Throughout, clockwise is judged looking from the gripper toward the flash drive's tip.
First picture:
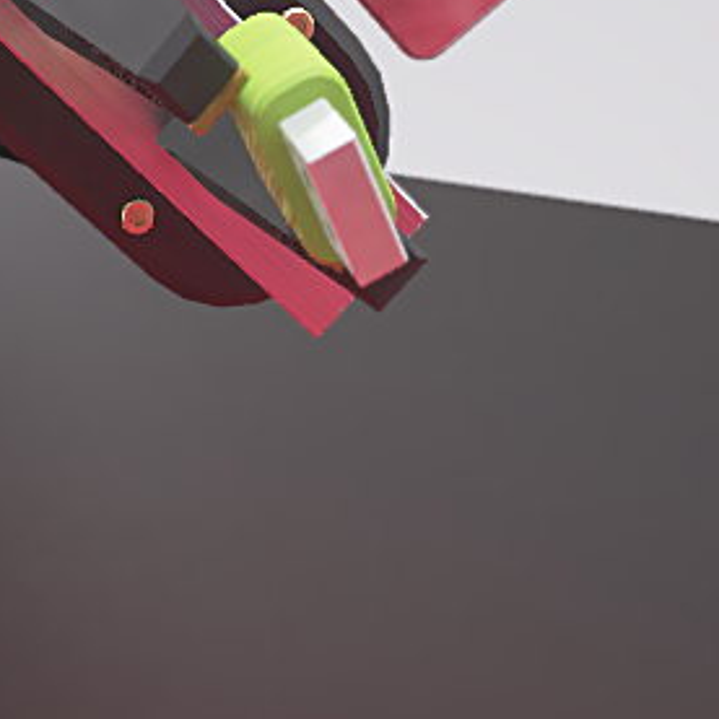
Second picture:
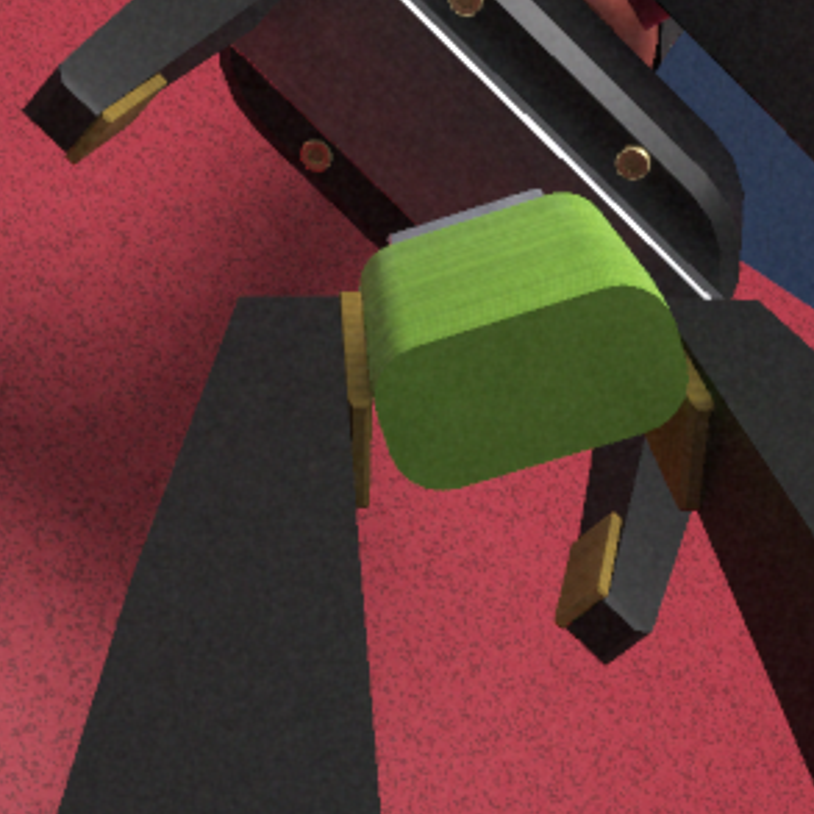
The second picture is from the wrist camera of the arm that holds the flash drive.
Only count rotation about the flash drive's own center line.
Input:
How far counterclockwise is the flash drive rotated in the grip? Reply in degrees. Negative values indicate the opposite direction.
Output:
18.8
